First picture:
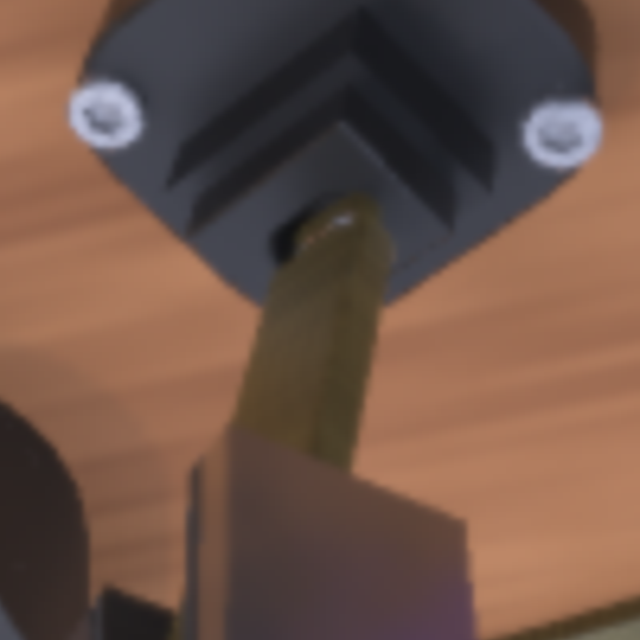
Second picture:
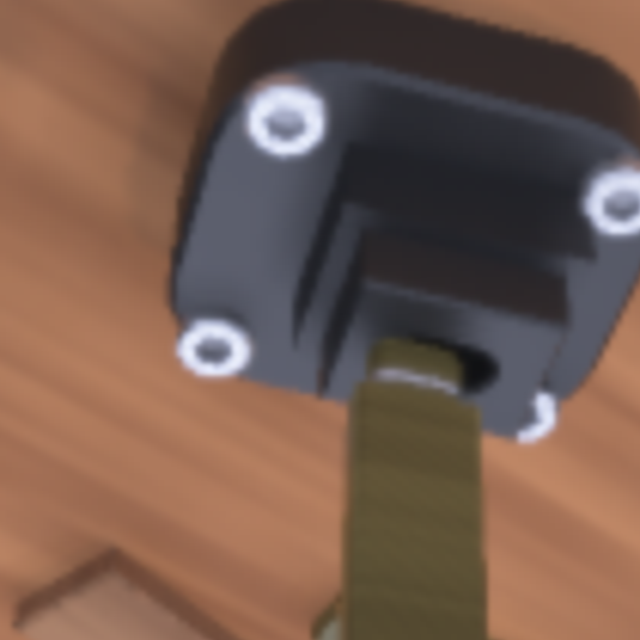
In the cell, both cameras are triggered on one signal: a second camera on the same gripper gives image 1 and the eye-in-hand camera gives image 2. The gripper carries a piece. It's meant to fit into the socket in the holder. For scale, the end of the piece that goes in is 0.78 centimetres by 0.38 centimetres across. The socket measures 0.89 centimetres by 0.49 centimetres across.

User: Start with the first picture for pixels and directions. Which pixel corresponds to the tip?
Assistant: (341, 224)

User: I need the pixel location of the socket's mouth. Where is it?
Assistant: (317, 237)

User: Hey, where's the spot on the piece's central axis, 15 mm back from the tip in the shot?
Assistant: (316, 328)

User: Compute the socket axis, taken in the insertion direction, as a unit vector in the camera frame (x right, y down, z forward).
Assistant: [0.14, -0.52, 0.84]

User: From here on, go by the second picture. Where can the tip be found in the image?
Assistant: (413, 359)

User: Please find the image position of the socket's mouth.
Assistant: (442, 366)

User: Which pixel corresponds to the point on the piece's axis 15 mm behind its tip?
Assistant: (413, 497)

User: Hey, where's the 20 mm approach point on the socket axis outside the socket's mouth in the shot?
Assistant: (445, 548)

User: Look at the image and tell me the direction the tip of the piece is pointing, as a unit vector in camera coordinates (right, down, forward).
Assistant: [0.00, -0.72, 0.69]

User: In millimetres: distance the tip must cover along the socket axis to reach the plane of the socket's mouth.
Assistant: 0.2 mm

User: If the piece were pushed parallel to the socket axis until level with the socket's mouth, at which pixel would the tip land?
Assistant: (413, 358)

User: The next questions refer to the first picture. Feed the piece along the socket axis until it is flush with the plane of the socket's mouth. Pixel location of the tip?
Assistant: (341, 223)

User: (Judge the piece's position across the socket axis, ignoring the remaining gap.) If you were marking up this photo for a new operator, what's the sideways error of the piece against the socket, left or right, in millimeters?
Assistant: Right, 1.7 mm

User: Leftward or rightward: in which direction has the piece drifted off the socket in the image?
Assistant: Rightward

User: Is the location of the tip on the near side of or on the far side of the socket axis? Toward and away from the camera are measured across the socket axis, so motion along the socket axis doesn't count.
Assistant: near side

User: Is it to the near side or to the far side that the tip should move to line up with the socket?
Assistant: far side

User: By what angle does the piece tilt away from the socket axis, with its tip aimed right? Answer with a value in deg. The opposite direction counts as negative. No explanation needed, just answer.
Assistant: 1

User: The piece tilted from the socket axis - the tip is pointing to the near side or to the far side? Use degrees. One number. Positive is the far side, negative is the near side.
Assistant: 1
